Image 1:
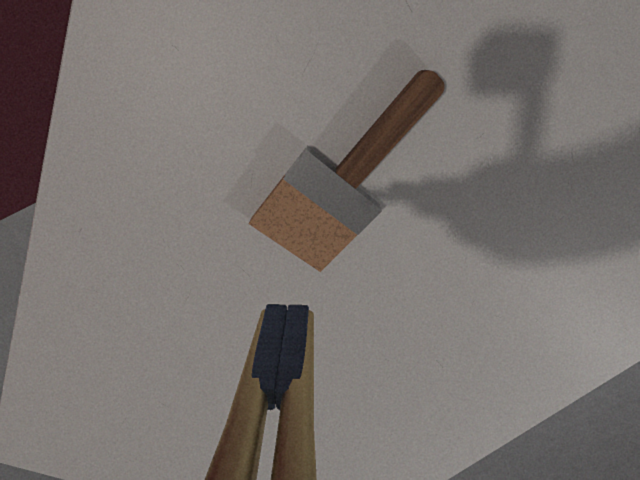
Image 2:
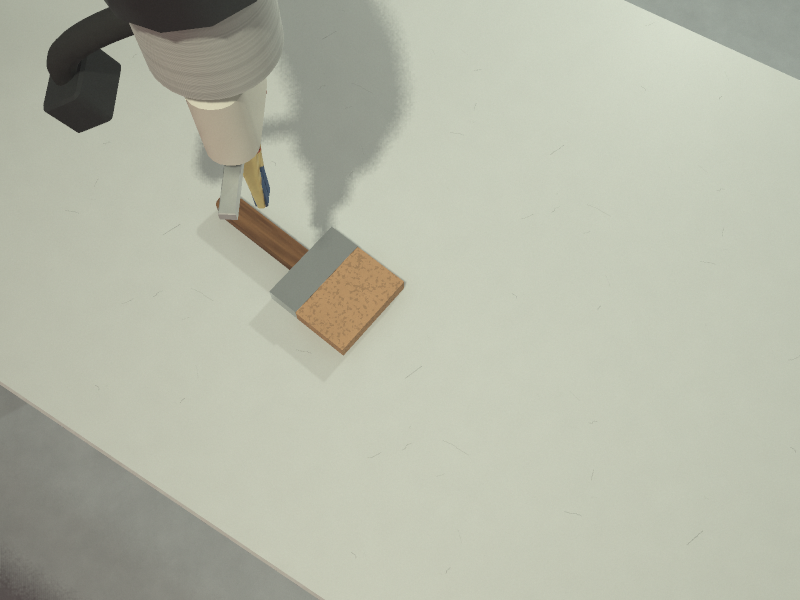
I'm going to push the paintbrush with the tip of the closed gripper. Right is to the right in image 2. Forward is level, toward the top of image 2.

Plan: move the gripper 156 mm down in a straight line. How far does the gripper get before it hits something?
About 138 mm
